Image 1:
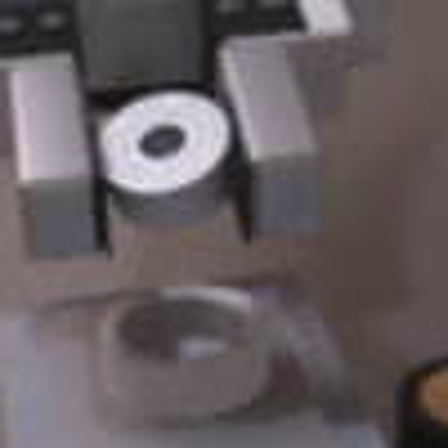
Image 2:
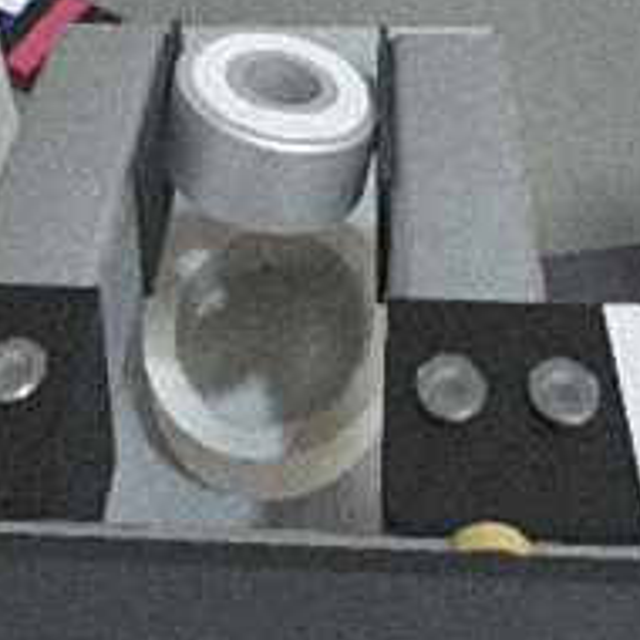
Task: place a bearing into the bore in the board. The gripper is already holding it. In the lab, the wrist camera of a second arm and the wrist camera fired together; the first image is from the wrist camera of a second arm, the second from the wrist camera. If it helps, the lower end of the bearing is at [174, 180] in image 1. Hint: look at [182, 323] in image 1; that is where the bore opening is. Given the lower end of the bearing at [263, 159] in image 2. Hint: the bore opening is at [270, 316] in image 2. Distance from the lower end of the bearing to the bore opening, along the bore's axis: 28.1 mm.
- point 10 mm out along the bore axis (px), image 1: [179, 272]
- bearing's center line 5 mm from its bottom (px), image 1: [168, 159]
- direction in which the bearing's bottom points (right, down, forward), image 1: [0.20, 0.60, 0.78]
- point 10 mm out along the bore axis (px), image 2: [267, 270]
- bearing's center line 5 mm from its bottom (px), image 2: [273, 117]
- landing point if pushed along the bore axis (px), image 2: [272, 300]
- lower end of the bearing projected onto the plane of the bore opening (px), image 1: [183, 328]
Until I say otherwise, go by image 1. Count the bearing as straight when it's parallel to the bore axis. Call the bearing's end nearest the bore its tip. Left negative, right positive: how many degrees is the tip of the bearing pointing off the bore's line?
10°
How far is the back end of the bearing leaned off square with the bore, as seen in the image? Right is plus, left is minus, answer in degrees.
-10°
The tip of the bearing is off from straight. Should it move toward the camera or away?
toward
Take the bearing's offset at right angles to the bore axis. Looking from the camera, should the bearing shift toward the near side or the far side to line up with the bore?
Far side
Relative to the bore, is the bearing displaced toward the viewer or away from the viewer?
Toward the viewer
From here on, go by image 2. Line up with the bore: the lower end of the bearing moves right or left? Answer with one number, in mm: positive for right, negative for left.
-0.3
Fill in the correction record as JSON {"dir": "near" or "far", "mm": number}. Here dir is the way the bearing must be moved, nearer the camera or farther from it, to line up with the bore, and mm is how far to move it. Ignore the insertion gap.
{"dir": "near", "mm": 1.8}
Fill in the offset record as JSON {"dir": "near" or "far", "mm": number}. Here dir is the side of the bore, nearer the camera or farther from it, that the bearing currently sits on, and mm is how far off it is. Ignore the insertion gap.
{"dir": "far", "mm": 1.8}
